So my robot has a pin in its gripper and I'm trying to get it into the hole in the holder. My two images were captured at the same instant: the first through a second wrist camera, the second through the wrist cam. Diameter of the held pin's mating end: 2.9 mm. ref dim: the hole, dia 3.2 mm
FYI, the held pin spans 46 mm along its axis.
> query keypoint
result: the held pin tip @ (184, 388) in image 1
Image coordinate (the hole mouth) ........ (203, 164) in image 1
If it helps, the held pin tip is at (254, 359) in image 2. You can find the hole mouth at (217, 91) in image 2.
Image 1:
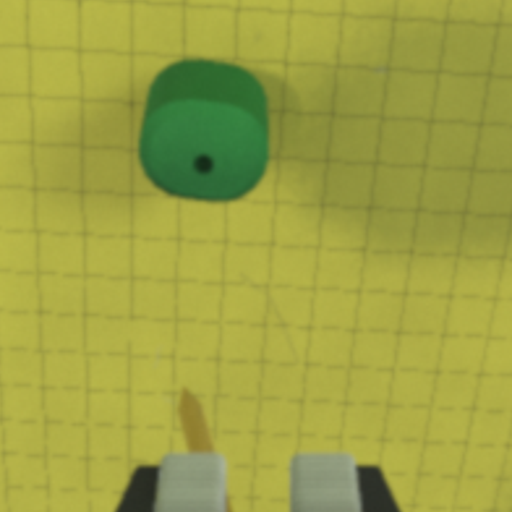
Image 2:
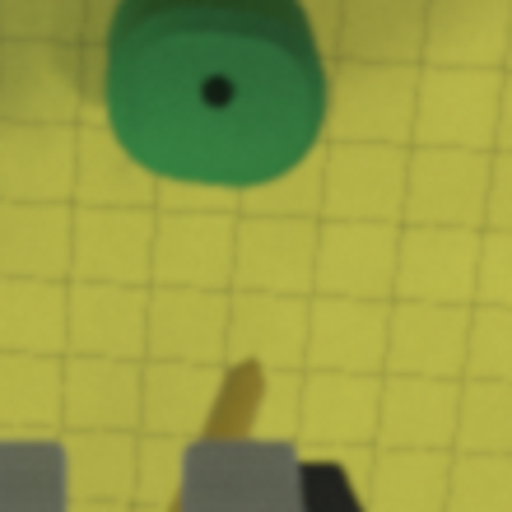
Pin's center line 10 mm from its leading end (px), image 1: (198, 439)
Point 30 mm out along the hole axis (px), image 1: (195, 259)
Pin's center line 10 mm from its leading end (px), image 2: (230, 421)
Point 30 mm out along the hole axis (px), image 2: (232, 203)
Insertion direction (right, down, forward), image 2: [0.00, -0.40, 0.91]
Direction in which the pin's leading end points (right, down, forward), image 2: [0.20, -0.39, 0.90]
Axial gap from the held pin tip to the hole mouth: 60 mm
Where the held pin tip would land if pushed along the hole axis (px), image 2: (218, 92)
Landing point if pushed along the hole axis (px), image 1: (202, 163)

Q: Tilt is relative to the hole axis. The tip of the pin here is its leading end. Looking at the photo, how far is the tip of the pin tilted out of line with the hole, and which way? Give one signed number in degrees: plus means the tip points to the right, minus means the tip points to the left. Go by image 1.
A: -11°

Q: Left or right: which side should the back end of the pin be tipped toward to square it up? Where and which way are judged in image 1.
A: Left
